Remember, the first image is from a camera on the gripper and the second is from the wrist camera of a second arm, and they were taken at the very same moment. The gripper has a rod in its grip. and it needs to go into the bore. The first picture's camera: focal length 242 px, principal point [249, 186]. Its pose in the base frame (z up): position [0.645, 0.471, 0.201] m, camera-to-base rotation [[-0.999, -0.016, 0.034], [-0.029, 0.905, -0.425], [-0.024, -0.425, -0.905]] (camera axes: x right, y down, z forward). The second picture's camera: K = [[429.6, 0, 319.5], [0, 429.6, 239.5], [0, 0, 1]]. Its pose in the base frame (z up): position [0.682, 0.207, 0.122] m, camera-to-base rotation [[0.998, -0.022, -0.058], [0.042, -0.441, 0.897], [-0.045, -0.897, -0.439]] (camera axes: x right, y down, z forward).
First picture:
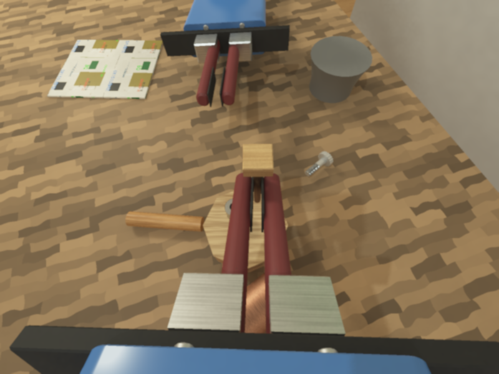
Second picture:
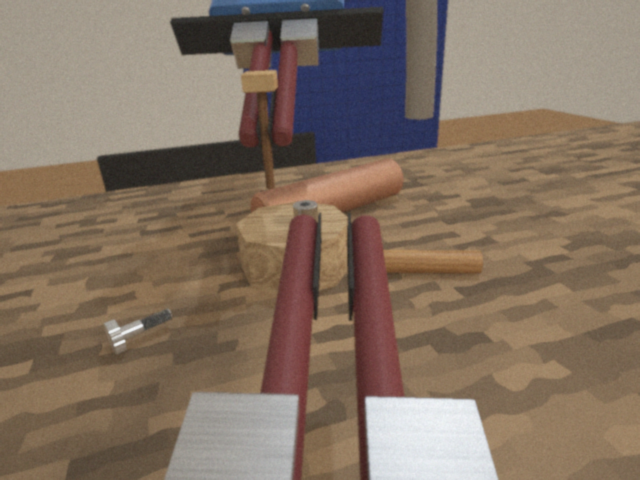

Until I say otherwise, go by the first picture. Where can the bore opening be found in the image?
[233, 206]
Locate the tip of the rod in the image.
[257, 199]
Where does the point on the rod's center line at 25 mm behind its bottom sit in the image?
[257, 183]
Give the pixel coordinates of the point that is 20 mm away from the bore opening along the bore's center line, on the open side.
[230, 195]
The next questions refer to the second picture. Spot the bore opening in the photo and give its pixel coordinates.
[305, 204]
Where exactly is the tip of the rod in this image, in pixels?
[270, 187]
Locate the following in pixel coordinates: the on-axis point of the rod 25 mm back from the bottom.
[265, 137]
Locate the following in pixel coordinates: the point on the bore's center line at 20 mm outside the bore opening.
[302, 166]
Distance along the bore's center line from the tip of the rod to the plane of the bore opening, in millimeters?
9.9 mm
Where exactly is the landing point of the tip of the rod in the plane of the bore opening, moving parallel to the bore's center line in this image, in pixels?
[272, 206]
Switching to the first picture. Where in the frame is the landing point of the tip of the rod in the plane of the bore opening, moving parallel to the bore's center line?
[257, 205]
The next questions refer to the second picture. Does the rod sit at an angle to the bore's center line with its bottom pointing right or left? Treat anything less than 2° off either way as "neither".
neither
